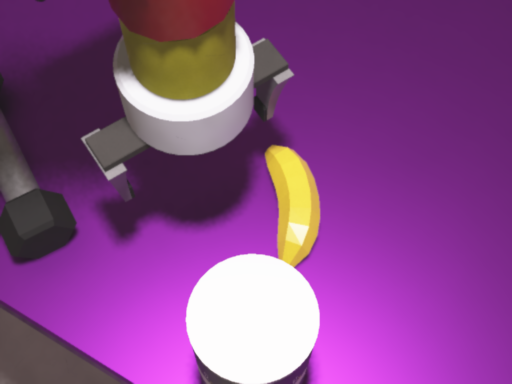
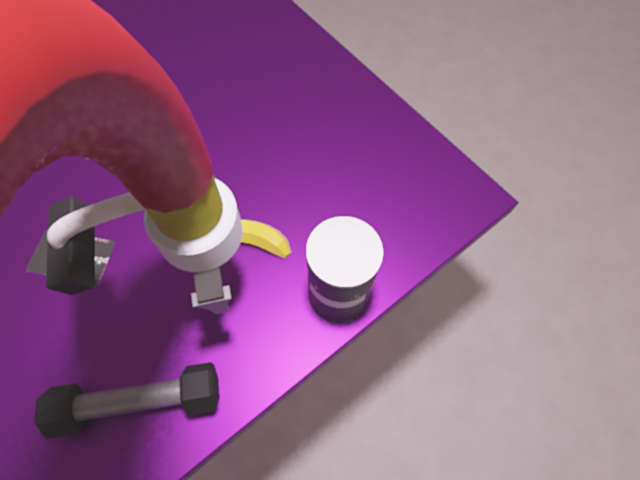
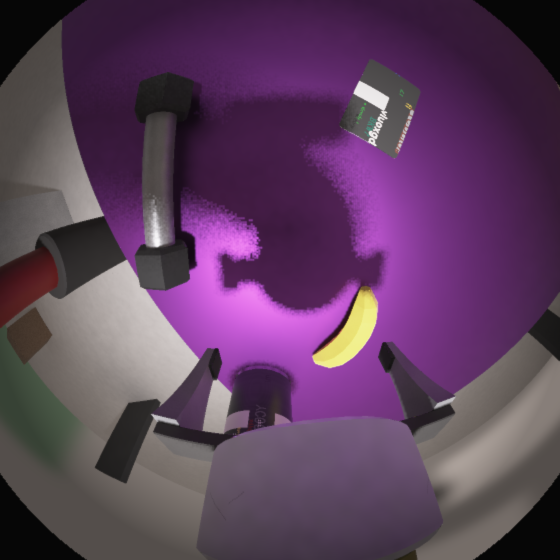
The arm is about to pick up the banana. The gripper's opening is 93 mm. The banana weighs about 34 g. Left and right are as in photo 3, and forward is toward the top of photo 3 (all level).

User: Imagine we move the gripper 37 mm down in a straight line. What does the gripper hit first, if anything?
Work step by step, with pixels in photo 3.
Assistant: Path of the gripper's tip: (302, 356) to (298, 320)
Height above the table: 76 mm to 39 mm
Nothing is in the way.
Answer: Nothing
